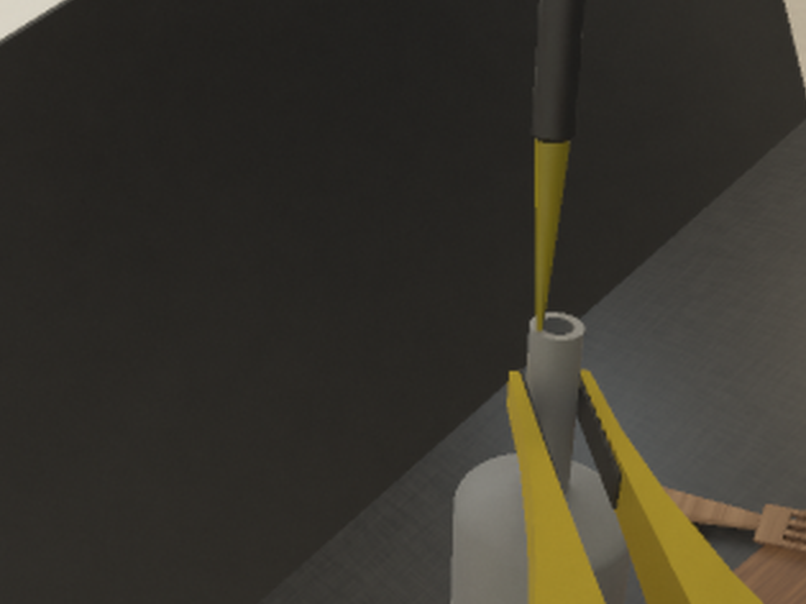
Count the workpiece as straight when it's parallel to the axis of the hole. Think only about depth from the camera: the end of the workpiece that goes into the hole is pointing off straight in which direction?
Toward the camera
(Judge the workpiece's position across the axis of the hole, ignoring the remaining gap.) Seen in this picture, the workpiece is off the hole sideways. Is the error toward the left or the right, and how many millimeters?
Toward the left, 3.0 mm
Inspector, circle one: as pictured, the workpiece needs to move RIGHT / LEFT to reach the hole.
Right
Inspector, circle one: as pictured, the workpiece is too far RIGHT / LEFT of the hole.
Left
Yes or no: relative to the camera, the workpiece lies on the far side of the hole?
No
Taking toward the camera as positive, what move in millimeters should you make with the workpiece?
-2.5 mm
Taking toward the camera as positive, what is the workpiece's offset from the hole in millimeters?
2.5 mm
